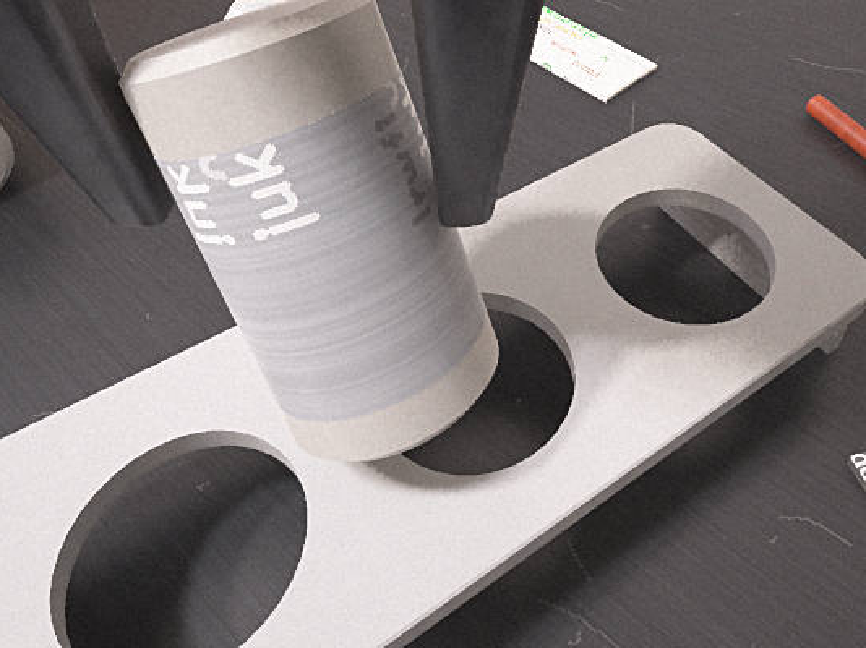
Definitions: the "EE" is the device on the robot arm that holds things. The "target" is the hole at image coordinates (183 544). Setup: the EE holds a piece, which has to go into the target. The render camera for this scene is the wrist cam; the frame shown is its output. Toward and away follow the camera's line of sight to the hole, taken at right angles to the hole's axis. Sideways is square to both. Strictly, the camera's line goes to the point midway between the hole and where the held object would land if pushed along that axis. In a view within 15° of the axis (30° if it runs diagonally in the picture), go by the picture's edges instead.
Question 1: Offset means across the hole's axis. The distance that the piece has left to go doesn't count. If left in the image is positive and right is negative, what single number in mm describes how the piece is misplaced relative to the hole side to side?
-34.0 mm
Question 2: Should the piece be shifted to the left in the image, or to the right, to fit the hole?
It should be shifted to the left.
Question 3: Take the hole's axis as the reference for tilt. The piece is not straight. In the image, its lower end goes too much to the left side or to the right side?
right
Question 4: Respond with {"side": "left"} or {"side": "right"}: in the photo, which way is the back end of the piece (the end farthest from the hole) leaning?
{"side": "left"}
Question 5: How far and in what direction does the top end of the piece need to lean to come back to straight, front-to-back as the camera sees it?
26° toward the camera
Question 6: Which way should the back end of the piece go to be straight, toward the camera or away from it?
Toward the camera, by 26°.
